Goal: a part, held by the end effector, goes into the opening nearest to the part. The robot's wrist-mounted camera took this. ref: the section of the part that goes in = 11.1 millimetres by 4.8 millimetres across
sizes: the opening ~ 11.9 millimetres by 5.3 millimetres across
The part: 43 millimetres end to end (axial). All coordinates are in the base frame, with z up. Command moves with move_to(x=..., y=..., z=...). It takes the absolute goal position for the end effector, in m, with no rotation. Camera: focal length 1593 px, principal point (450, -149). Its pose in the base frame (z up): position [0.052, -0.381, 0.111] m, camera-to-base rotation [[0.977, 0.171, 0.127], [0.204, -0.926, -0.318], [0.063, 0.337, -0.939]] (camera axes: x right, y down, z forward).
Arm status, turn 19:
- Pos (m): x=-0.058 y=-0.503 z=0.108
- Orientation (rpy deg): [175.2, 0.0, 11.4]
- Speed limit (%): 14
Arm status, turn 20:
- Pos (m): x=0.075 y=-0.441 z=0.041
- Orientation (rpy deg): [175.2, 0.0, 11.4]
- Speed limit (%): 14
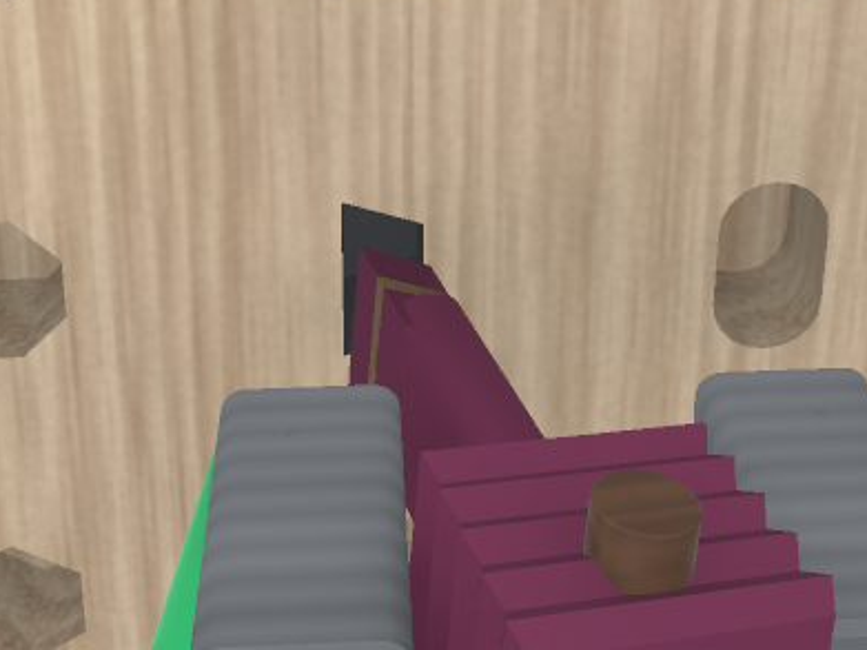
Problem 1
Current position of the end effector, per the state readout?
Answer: x=0.075 y=-0.441 z=0.041
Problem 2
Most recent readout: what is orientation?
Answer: [175.2, 0.0, 11.4]
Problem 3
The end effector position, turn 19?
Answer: x=-0.058 y=-0.503 z=0.108
